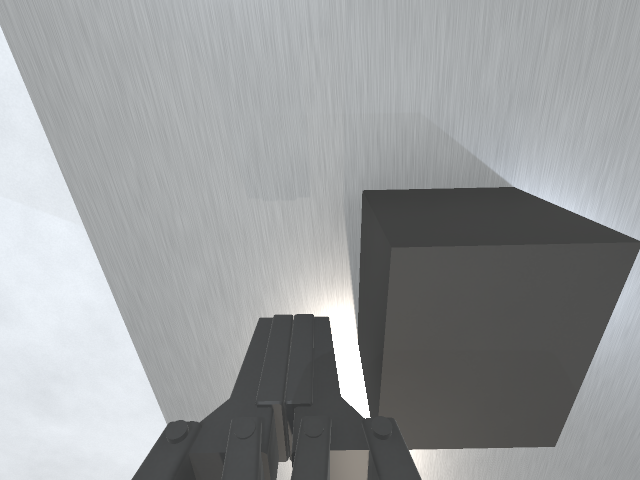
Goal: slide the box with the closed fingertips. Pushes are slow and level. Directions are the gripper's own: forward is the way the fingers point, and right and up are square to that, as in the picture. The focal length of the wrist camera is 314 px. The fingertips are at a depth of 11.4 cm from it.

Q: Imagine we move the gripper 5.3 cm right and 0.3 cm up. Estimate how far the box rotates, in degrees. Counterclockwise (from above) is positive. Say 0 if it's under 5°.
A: 0

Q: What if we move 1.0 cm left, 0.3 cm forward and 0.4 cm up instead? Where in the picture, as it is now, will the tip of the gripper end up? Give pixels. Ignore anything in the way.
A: [269, 327]

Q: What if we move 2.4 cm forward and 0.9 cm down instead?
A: [299, 317]

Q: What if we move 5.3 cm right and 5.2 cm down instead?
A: [425, 432]

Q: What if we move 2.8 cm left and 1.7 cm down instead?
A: [223, 375]

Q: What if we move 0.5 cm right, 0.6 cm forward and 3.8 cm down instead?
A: [313, 399]
